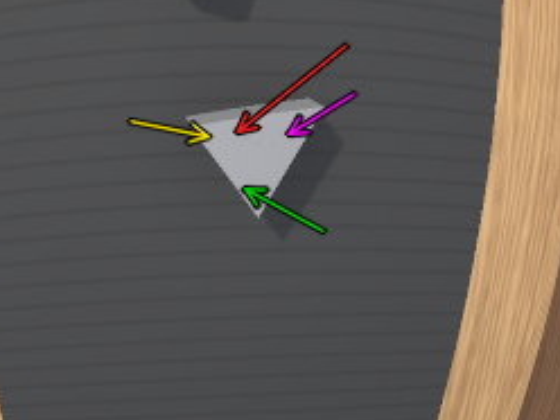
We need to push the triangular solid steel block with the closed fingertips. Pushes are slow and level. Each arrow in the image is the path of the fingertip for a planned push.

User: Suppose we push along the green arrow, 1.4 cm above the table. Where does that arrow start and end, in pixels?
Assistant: From [323, 231] to [245, 189]

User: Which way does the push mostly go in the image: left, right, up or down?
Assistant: left

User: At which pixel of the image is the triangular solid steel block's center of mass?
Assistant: [253, 144]

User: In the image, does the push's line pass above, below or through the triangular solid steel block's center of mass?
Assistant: Below it

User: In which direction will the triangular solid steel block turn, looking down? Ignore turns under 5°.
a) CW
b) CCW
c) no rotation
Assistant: a
